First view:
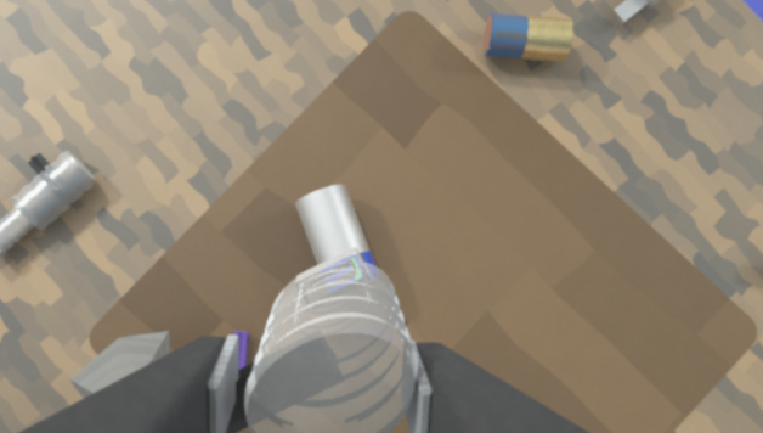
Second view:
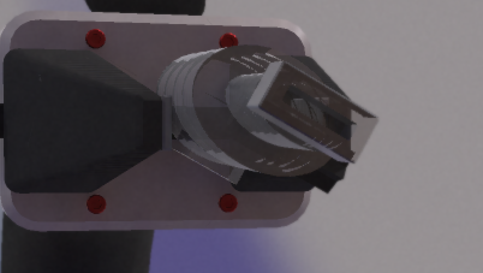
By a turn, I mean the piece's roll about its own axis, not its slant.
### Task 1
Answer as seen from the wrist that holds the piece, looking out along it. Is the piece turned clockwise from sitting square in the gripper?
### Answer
No
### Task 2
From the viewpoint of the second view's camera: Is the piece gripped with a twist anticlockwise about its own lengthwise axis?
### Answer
No
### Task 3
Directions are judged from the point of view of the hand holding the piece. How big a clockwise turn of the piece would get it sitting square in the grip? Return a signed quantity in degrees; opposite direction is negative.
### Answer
29
